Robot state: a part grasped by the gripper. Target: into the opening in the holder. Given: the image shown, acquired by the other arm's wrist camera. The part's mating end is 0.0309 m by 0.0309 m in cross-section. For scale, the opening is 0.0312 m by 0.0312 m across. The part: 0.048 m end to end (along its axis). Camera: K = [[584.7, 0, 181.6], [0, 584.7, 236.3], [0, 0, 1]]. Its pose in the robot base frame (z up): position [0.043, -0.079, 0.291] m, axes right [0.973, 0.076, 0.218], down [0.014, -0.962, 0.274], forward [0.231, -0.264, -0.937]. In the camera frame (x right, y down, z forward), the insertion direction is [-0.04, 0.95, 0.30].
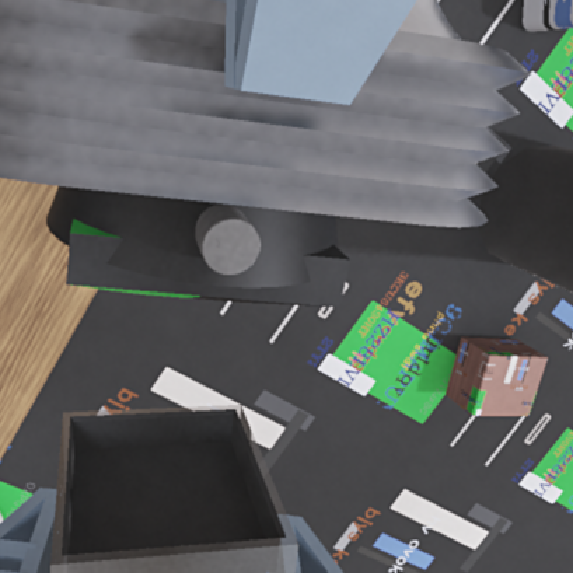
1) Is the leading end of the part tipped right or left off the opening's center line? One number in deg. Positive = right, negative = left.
-5

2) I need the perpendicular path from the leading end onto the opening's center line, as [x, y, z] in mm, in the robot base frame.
[-0.2, 0.2, -7.9]

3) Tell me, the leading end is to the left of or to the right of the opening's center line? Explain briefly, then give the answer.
Leading end at (185, 279), opening at (164, 469)
Gap along the axis ≈ 37.7 mm
Pushed straight in, it lands at (174, 502)
Its miss has a component of 12.0 px right
Scale that way ≈ 6.12 px/mm
Offset = 12.0 / 6.12 = 2.0 mm
So: Right

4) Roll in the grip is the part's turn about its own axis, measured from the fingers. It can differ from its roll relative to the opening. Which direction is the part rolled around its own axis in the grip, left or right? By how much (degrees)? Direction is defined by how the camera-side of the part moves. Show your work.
Across its leading end, its midline runs from (140, 275) to (230, 283)
Square in the fingers, that would run from (140, 277) to (229, 281)
So it's rolled about 6° left
So: 6° left

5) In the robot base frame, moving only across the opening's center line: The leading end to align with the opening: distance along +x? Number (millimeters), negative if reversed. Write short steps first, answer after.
Move right ≈ -2.0 mm, along [0.97, 0.03, 0.23]
Move to the far side ≈ 7.6 mm, along [0.23, 0.04, -0.97]
x: -2.0 × 0.97 + 7.6 × 0.23 = -0.2 mm
So: -0.2

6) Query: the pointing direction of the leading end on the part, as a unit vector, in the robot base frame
[-0.05, -1.00, -0.04]

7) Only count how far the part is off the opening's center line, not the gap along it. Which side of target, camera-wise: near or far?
Near.

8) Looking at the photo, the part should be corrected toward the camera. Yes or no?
No

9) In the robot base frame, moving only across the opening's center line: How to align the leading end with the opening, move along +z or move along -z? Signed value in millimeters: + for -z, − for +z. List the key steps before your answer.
Move right ≈ -2.0 mm, along [0.97, 0.03, 0.23]
Move to the far side ≈ 7.6 mm, along [0.23, 0.04, -0.97]
z: -2.0 × 0.23 + 7.6 × -0.97 = -7.8 mm
So: +7.8

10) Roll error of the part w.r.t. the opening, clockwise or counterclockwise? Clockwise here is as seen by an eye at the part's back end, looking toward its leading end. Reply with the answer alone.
Clockwise

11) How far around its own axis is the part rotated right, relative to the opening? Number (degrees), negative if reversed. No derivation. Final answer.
-2
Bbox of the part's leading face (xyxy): [138, 259, 240, 302]
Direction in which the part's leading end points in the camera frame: [-0.14, 0.95, 0.29]
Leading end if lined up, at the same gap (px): (173, 260)
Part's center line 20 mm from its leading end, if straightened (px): (193, 133)
